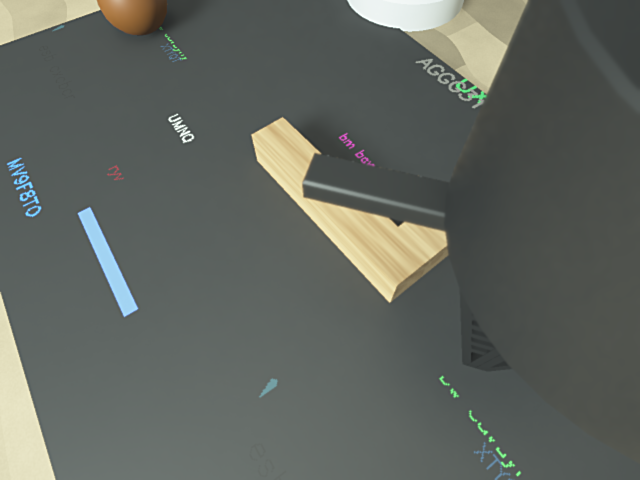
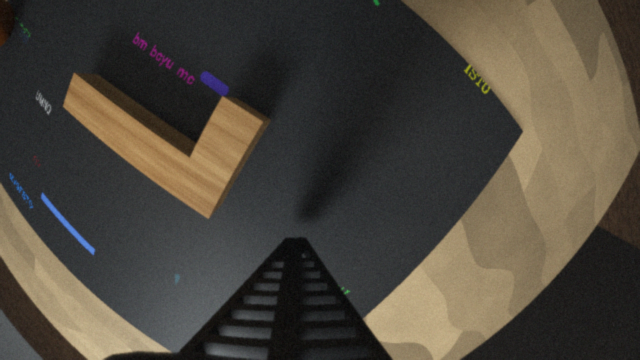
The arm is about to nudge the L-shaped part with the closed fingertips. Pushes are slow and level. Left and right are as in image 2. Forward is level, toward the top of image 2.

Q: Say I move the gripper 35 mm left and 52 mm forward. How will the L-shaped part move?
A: It slides, and turns counterclockwise by about 10° (seen from above).

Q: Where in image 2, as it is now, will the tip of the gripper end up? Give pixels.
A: (217, 138)

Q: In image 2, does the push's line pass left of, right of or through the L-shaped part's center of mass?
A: Right of it

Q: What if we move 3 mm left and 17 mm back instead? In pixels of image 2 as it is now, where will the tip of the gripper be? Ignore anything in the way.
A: (290, 269)

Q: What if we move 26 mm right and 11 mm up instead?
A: (350, 251)

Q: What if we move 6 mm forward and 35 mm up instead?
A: (290, 271)
